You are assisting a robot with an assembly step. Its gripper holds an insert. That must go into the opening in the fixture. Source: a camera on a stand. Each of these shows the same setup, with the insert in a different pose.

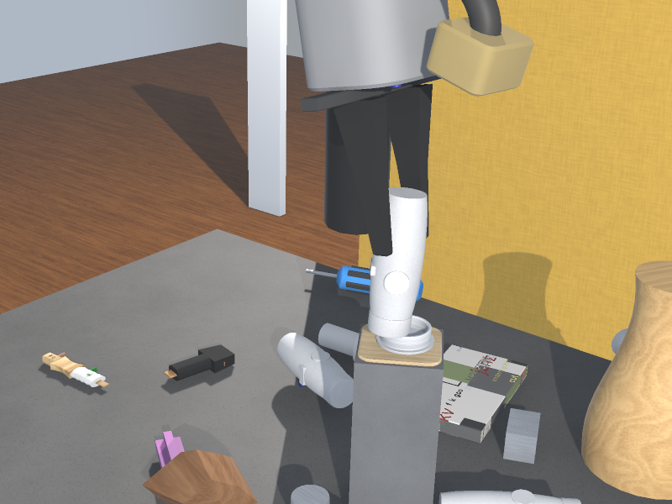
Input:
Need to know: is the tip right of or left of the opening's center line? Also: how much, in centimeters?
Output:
0.9 cm left
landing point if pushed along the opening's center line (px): (388, 334)

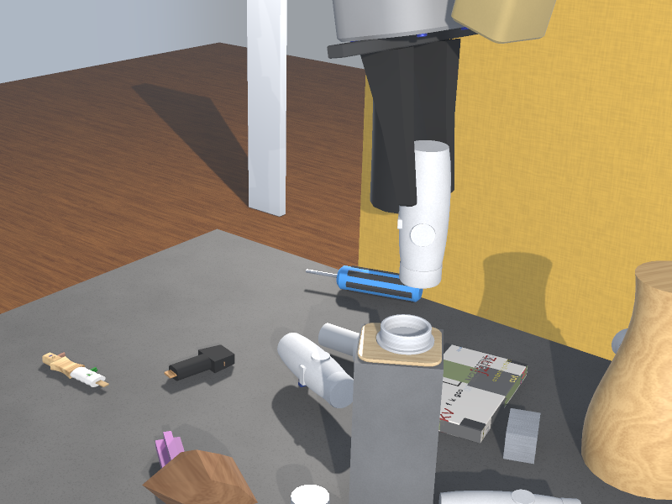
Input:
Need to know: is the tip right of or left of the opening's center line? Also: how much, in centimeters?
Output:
0.6 cm right
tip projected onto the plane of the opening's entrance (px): (417, 317)

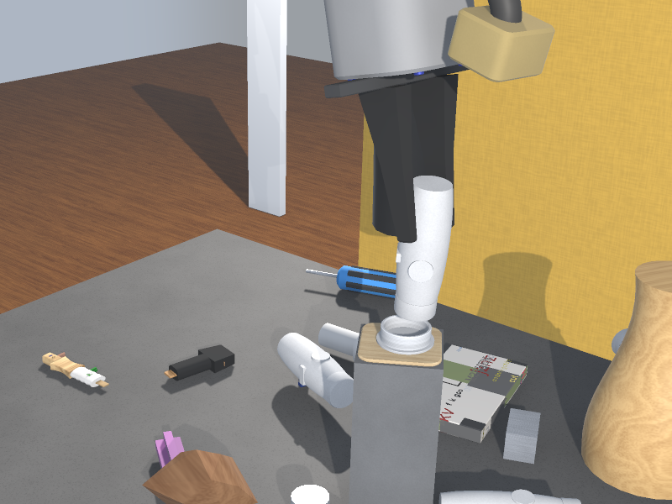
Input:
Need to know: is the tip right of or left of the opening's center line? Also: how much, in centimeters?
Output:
0.4 cm right
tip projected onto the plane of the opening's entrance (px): (413, 322)

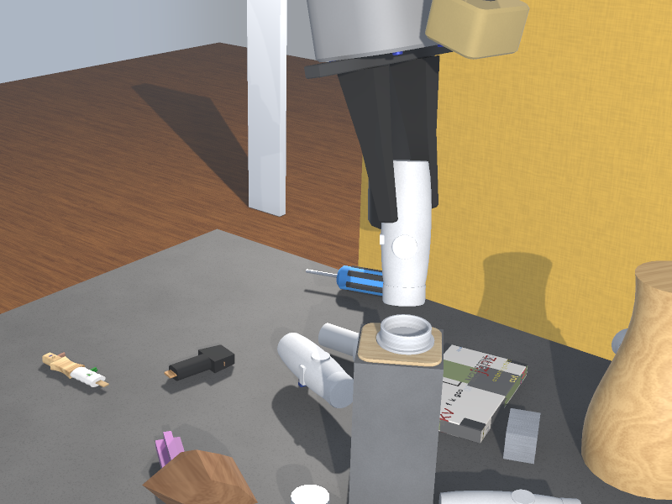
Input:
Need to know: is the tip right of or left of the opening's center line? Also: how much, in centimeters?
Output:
0.2 cm left
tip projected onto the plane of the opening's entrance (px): (402, 327)

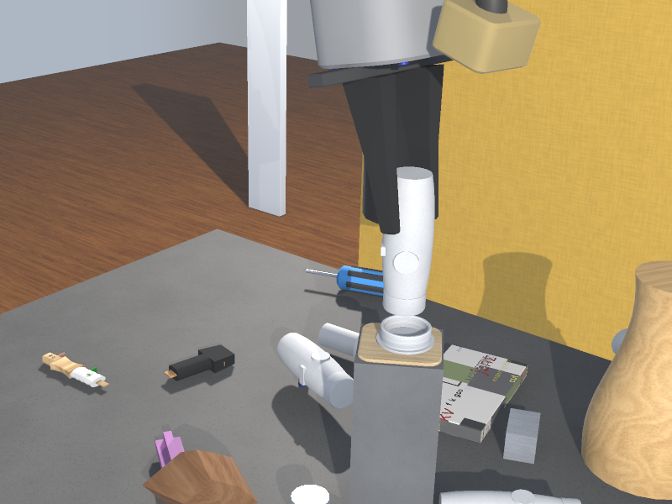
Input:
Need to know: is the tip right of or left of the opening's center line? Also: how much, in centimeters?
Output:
0.2 cm left
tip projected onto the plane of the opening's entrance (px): (402, 326)

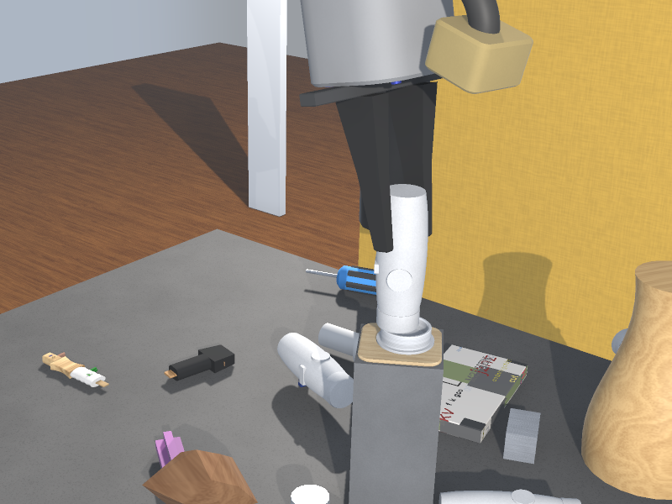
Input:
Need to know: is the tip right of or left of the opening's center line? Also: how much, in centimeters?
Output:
0.5 cm left
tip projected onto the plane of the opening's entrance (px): (397, 330)

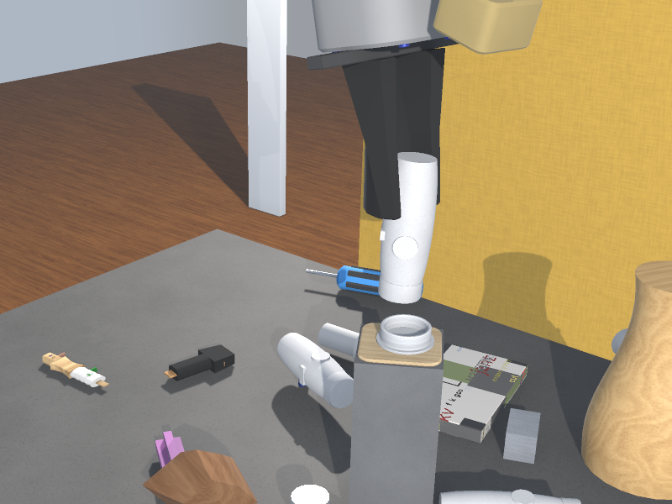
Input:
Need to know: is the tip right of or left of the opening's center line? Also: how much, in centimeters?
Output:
0.5 cm left
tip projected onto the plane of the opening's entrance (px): (397, 329)

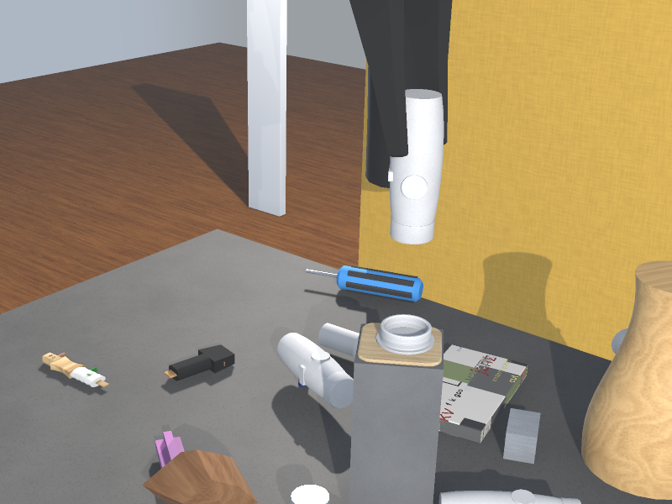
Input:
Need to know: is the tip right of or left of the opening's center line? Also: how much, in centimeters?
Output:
0.0 cm
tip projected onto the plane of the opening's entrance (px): (406, 325)
